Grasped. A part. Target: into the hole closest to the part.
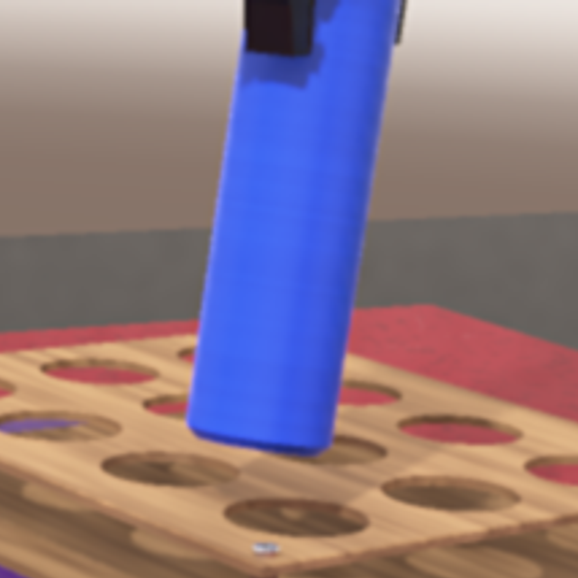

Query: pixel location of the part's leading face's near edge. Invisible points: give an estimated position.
[257, 450]

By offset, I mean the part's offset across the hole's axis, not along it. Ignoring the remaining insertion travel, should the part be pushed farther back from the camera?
No.

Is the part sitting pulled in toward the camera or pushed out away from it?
Pushed out away from the camera, 4 mm.

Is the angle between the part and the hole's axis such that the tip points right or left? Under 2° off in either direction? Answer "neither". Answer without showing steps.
left

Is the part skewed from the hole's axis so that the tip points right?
no

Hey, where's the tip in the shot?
[257, 445]

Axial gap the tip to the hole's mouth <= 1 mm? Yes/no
no

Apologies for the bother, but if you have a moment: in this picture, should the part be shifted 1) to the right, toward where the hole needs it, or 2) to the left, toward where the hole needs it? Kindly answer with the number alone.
1

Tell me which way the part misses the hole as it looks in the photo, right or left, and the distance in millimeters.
Left, 8 millimeters

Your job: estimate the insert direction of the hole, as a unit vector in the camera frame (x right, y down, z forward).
[-0.06, 0.93, 0.37]

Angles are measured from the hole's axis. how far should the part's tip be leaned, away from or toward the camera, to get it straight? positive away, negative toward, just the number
+9.5°

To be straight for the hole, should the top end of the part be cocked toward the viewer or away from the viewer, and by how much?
Toward the viewer, 9.5°

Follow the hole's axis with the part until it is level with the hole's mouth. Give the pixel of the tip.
[253, 508]

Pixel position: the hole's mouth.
[296, 517]

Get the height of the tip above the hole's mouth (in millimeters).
12 mm
